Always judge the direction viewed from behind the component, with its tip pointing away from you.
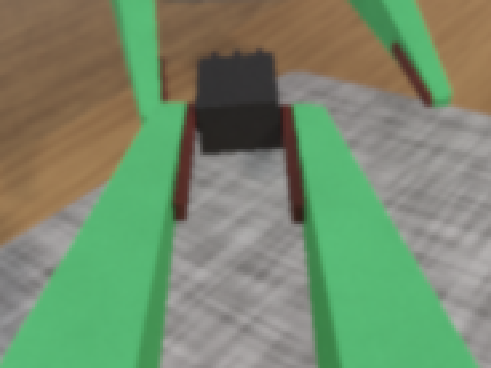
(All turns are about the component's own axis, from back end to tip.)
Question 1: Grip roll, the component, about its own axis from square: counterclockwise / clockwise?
Counterclockwise

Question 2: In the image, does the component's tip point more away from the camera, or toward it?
Away
